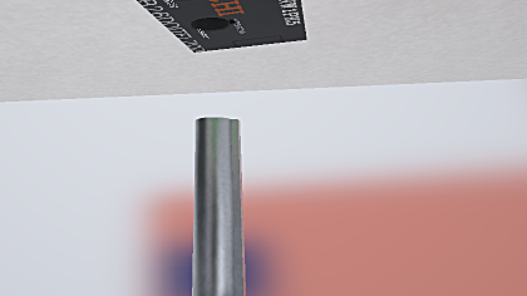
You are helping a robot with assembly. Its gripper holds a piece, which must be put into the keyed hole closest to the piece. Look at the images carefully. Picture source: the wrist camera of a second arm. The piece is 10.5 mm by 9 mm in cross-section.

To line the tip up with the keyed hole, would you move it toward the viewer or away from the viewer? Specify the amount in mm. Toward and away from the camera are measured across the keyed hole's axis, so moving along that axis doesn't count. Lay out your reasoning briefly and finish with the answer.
Tip at (214, 121), keyed hole at (210, 24)
Gap along the axis ≈ 24.2 mm
Pushed straight in, it lands at (210, 24)
Its miss has a component of 0.1 px toward the viewer
Scale that way ≈ 1.3 px/mm
Offset = 0.1 / 1.3 = 0.1 mm
Final answer: Away, 0.1 mm
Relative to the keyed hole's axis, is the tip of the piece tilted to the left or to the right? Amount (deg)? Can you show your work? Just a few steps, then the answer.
Tip at (214, 121)
30 mm back along its center line: (214, 276)
If it were straight, that would be at (220, 274)
The difference has a component of 5.9 px to the left
At about 4.93 px/mm, that's 5.9 / 4.93 = 1.2 mm
Its rear end leans asin(1.2 / 30) = 2° that way, so its tip points to the right
Final answer: Right, 2°
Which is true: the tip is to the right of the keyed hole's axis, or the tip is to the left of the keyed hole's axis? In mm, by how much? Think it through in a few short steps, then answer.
Tip at (214, 121), keyed hole at (210, 24)
Gap along the axis ≈ 24.2 mm
Pushed straight in, it lands at (210, 24)
Its miss has a component of 0.0 px to the left
Scale that way ≈ 3.8 px/mm
Offset = 0.0 / 3.8 = 0.0 mm
Final answer: 0.0 mm
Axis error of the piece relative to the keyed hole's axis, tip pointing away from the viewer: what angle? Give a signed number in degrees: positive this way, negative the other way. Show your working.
If it were straight, the piece would be seen about 83° from end-on
It's seen about 78° from end-on
Its rear end leans 83 - 78 = 5° toward the viewer, so its tip points away from the viewer
Final answer: 5
